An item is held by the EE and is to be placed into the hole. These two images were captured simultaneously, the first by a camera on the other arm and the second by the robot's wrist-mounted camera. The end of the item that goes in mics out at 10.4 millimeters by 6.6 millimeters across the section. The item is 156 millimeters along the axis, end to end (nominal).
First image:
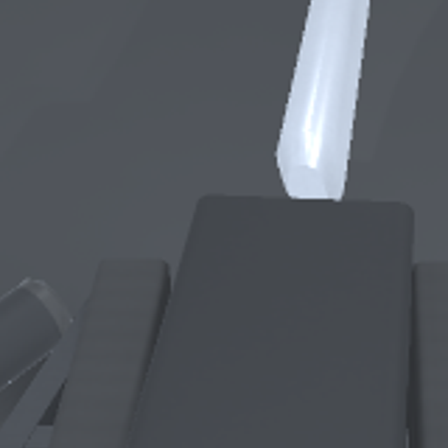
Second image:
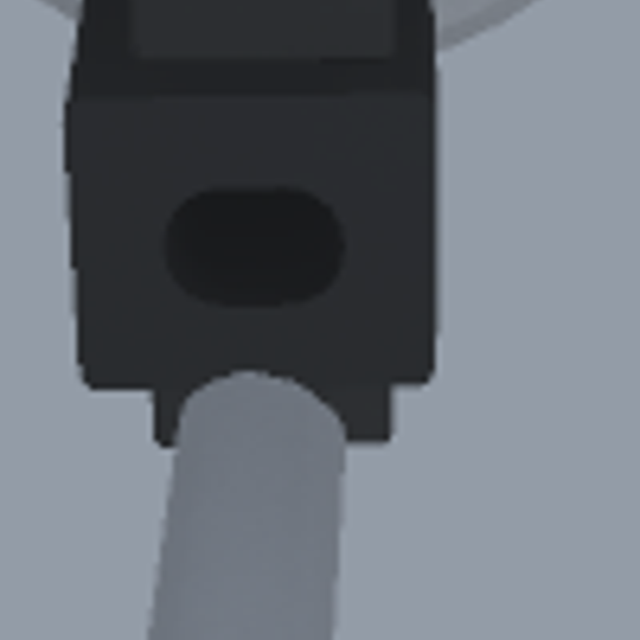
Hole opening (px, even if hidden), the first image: (306, 302)
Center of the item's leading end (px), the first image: (307, 189)
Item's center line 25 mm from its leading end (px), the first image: (325, 87)
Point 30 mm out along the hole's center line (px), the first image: (329, 147)
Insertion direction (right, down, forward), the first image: [-0.07, 0.55, -0.83]
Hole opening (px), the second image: (254, 247)
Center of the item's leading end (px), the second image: (265, 405)
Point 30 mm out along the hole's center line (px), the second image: (242, 467)
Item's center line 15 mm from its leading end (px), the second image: (253, 525)
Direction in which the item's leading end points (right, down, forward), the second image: [0.05, -0.65, 0.76]
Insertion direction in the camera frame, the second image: [0.02, -0.65, 0.76]
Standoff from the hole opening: 19.0 mm
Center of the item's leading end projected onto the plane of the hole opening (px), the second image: (271, 270)
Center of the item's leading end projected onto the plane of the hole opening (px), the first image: (289, 293)

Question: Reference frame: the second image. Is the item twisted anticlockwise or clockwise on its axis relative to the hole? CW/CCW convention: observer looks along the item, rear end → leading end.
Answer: Clockwise

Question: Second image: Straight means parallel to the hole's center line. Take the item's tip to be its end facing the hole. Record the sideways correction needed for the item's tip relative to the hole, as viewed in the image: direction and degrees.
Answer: Left, 1.7°

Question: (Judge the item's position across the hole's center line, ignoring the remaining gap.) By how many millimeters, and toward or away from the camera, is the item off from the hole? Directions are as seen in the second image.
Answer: 1.6 mm away from the camera.

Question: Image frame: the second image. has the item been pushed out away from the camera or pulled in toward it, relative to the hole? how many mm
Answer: pushed out away from the camera, 1.6 mm

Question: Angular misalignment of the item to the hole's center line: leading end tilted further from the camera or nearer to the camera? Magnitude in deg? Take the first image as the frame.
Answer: 1.7° nearer

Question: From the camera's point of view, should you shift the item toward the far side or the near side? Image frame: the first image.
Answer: The far side

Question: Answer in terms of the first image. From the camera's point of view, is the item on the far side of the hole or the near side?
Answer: The near side
